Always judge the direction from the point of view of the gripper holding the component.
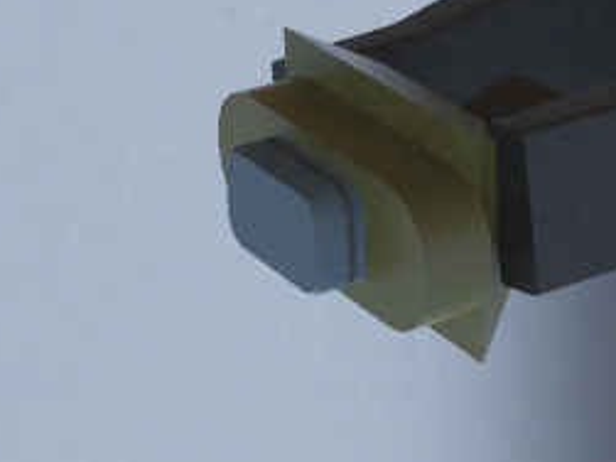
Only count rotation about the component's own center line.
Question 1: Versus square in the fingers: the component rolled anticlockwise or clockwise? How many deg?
8 degrees anticlockwise
